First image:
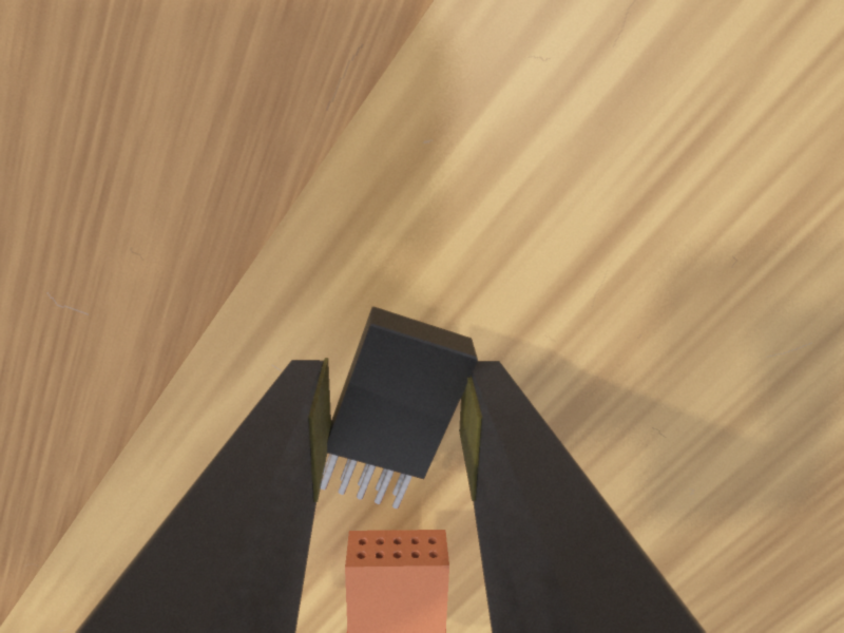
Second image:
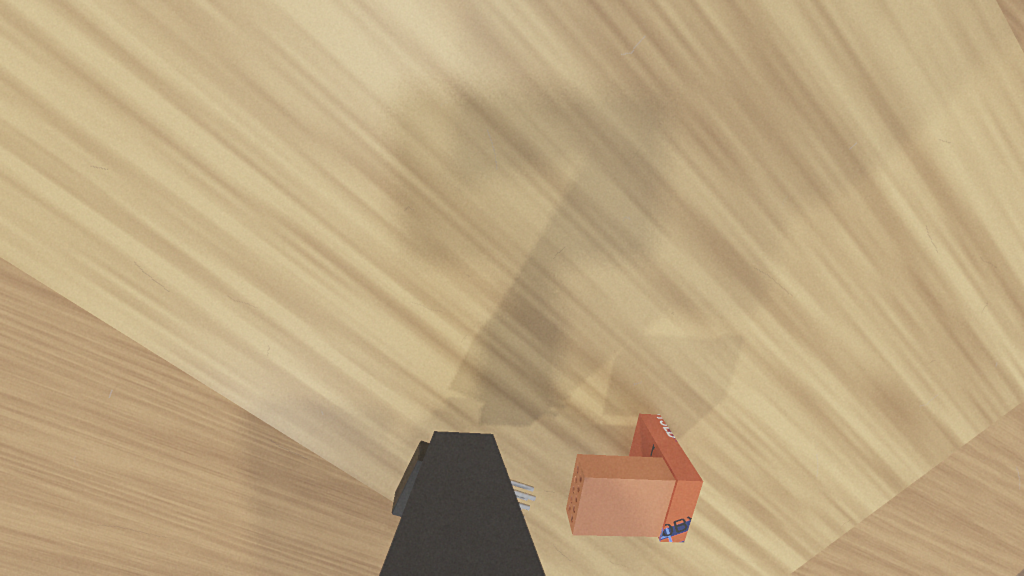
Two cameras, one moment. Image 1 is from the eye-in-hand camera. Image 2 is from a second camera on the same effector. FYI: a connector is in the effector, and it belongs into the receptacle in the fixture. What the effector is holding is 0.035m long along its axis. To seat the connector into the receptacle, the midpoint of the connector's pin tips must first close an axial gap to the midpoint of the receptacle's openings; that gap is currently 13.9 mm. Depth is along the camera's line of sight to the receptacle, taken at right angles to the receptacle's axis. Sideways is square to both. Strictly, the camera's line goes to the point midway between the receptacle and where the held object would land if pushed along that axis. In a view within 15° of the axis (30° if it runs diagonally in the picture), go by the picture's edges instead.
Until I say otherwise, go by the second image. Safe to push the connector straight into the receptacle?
No. Tilt the connector's back end 13° down in the image and 14° away from the camera, pivoting on its tip. Move the connector 5.0 mm up in the image and 5.1 mm towards the camera. Then slide it straight in.
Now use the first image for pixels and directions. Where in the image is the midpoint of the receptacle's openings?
[397, 547]
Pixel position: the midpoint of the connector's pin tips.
[360, 490]
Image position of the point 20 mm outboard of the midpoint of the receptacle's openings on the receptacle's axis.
[398, 464]
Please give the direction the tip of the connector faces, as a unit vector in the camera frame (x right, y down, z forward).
[-0.35, 0.87, 0.35]
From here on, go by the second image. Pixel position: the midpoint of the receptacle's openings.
[574, 494]
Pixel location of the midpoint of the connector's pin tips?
[522, 512]
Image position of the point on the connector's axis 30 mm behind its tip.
[422, 481]
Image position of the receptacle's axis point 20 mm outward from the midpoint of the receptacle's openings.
[504, 492]
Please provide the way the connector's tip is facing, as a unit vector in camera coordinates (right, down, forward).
[0.90, 0.38, 0.23]
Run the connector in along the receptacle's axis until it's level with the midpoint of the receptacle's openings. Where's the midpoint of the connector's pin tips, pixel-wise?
[570, 513]
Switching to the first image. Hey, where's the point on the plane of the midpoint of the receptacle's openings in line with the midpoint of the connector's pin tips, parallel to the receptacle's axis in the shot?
[361, 546]
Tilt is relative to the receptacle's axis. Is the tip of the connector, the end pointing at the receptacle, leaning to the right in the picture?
No
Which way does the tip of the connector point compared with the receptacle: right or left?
Left
